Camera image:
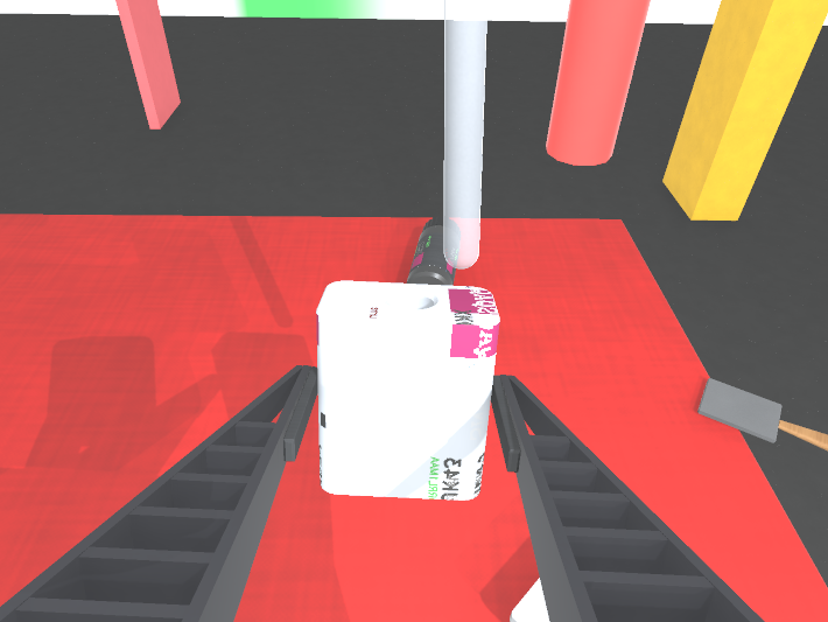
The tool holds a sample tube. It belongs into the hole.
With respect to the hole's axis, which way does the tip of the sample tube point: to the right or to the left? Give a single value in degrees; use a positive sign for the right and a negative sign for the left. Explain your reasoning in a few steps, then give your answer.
Tip at [461, 267]
50 mm back along its center line: [465, 38]
If it were straight, that would be at [480, 38]
The difference has a component of 15.4 px to the left
At about 4.91 px/mm, that's 15.4 / 4.91 = 3.1 mm
Its tail end leans asin(3.1 / 50) = 4° that way, so its tip points to the right
Final answer: +4
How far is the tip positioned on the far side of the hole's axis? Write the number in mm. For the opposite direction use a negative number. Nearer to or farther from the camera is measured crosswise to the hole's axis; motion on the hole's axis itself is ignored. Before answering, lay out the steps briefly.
Tip at [461, 267], hole at [410, 298]
Gap along the axis ≈ 5.2 mm
Pushed straight in, it lands at [459, 287]
Its miss has a component of 14.3 px further from the camera
Scale that way ≈ 1.52 px/mm
Offset = 14.3 / 1.52 = 9.4 mm
Final answer: +9.4
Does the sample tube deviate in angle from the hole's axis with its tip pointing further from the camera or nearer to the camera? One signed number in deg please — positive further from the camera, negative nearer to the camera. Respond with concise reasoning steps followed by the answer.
If it were straight, the sample tube would be seen about 71° from end-on
It's seen about 66° from end-on
Its tail end leans 71 - 66 = 5° nearer to the camera, so its tip points further from the camera
Final answer: +5
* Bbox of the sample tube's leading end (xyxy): [453, 264, 469, 270]
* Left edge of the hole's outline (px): [386, 297]
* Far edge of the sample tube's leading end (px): [461, 264]
